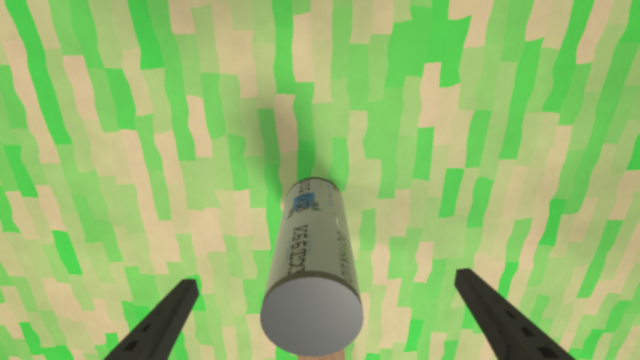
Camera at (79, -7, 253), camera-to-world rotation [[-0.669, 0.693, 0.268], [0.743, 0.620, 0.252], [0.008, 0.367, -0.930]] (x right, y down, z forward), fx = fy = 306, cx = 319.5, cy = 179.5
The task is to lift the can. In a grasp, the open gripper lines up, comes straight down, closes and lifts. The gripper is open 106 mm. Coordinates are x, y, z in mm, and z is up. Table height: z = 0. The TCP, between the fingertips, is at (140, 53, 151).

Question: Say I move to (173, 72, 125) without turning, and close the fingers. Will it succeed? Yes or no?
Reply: Yes

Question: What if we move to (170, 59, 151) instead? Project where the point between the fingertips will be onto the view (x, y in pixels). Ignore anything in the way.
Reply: (291, 329)

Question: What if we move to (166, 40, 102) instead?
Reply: (277, 238)

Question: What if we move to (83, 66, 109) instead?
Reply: (419, 169)

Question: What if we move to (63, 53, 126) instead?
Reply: (447, 131)

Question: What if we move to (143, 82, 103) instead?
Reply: (357, 255)

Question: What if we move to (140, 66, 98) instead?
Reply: (339, 232)

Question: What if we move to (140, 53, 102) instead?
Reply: (323, 222)
